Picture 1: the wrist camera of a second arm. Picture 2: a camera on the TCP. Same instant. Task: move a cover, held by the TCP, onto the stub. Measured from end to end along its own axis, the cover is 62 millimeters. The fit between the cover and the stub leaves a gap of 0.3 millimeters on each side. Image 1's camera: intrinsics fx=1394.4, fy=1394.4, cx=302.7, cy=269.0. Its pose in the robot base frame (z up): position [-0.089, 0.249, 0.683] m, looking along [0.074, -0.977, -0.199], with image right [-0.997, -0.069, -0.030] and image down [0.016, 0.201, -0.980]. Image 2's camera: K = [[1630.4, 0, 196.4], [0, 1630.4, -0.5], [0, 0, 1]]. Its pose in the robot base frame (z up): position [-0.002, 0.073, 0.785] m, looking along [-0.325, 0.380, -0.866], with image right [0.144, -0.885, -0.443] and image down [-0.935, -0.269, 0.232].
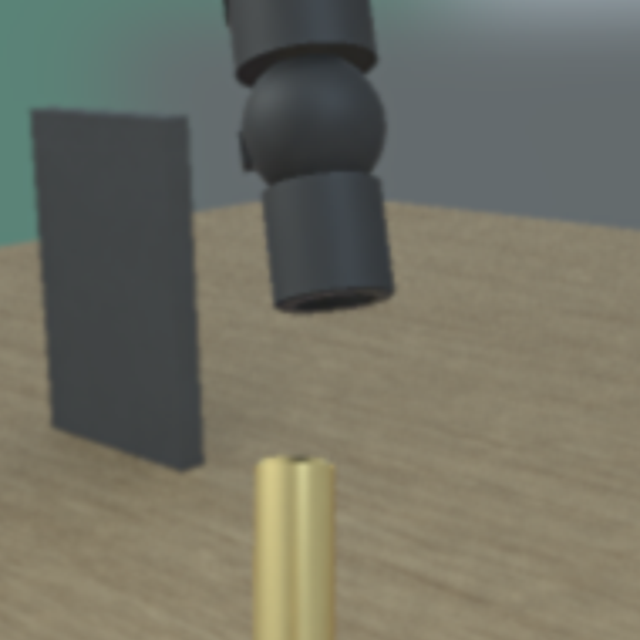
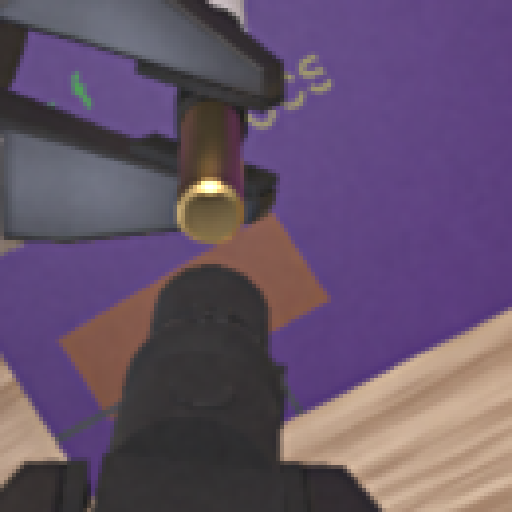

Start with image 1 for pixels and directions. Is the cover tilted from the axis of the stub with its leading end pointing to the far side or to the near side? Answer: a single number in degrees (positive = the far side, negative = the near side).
3
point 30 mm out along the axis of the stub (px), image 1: (295, 143)
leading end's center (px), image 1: (334, 302)
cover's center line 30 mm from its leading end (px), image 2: (193, 470)
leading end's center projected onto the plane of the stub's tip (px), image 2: (211, 247)
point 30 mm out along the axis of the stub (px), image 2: (209, 371)
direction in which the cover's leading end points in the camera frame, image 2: [0.06, -0.21, 0.98]
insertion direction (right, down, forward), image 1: [0.00, 0.97, -0.25]
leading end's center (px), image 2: (211, 318)
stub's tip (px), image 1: (294, 460)
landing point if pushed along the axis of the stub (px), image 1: (335, 461)
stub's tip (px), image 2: (210, 216)

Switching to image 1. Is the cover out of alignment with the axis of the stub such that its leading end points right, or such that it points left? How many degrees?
right, 7 degrees

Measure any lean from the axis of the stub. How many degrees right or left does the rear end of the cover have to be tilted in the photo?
7° right.
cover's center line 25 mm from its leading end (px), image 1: (304, 47)

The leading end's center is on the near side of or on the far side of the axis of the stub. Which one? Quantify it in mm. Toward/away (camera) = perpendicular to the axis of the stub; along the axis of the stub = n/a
0 mm

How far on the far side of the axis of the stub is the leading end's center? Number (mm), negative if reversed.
0

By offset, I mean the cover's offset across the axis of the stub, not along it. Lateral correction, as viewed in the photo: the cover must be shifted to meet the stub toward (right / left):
Left
